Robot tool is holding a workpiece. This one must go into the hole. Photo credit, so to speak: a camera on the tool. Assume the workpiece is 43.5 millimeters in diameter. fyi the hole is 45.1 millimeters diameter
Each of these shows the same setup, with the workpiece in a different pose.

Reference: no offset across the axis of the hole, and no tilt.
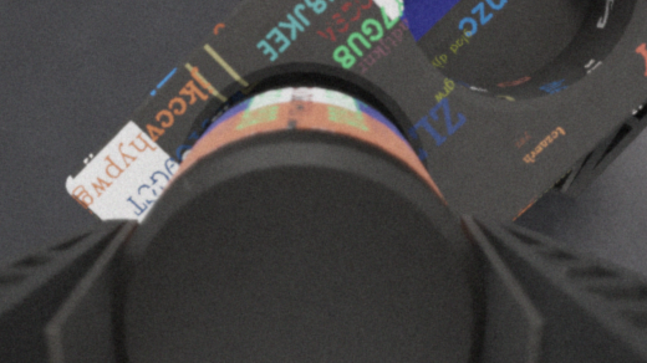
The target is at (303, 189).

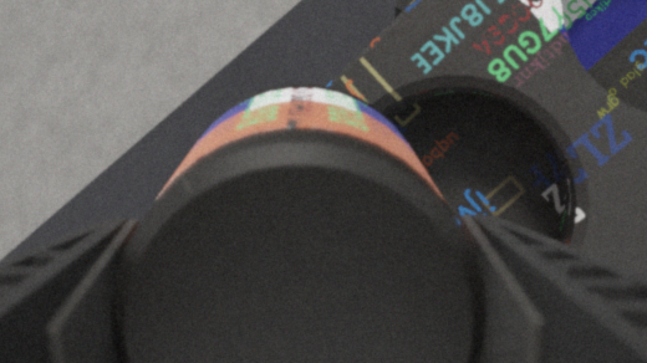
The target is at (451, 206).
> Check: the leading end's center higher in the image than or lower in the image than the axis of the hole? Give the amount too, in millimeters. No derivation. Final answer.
higher, 1.5 mm
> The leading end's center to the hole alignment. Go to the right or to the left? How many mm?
right, 26.7 mm
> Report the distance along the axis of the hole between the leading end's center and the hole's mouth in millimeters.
Hard to tell from nearly end-on: about 0 to 16 mm. A side view would help.

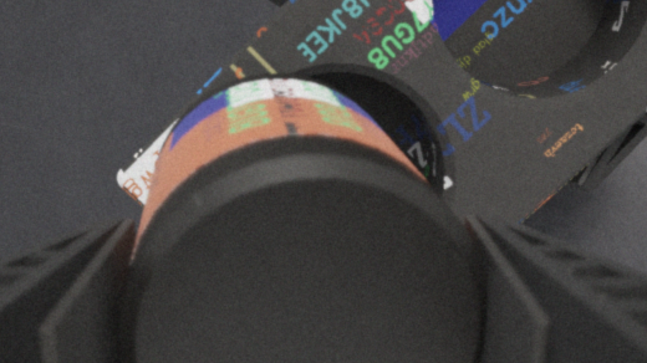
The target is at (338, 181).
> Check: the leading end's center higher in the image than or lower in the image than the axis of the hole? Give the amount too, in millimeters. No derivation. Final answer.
higher, 3.4 mm
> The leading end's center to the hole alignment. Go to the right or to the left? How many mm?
right, 12.4 mm
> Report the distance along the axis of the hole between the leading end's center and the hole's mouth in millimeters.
Hard to tell from nearly end-on: about 10 to 27 mm. A side view would help.

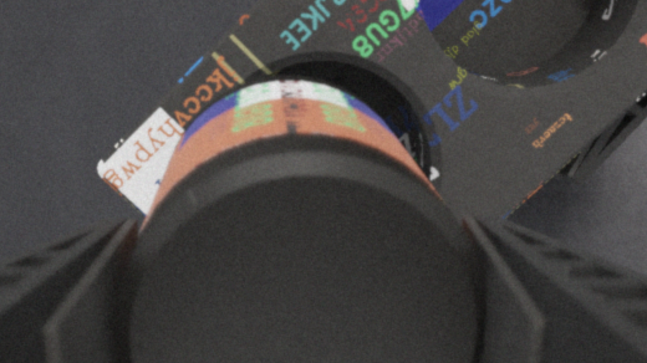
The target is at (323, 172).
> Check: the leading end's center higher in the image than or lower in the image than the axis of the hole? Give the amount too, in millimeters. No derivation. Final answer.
higher, 0.4 mm
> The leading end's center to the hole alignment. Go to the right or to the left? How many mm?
right, 6.8 mm
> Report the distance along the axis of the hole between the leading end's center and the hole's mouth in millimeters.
Hard to tell from nearly end-on: about 8 to 25 mm. A side view would help.

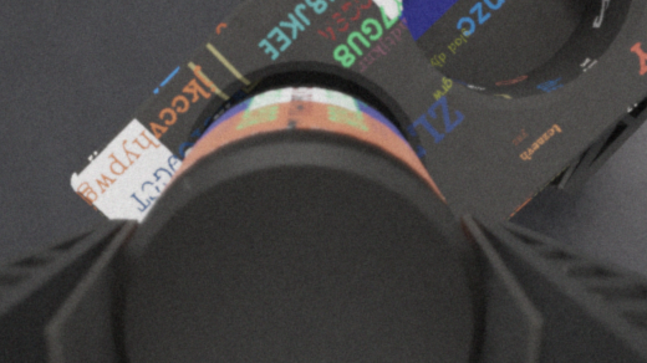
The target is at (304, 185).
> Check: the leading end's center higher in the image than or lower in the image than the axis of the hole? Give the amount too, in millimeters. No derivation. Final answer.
0.0 mm
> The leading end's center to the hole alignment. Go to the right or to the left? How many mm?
right, 0.1 mm
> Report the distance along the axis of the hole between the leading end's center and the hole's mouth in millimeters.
Hard to tell from nearly end-on: about 3 to 19 mm. A side view would help.

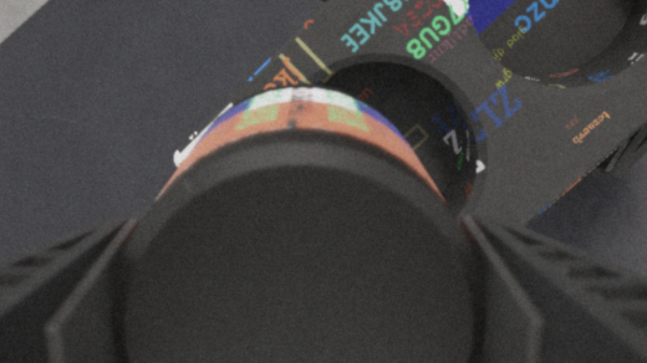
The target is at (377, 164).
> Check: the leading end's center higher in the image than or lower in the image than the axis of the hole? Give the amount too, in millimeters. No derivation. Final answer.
higher, 0.2 mm
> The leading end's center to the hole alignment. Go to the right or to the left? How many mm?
right, 14.9 mm
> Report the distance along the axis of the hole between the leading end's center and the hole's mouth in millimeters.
Hard to tell from nearly end-on: about 22 to 40 mm. A side view would help.
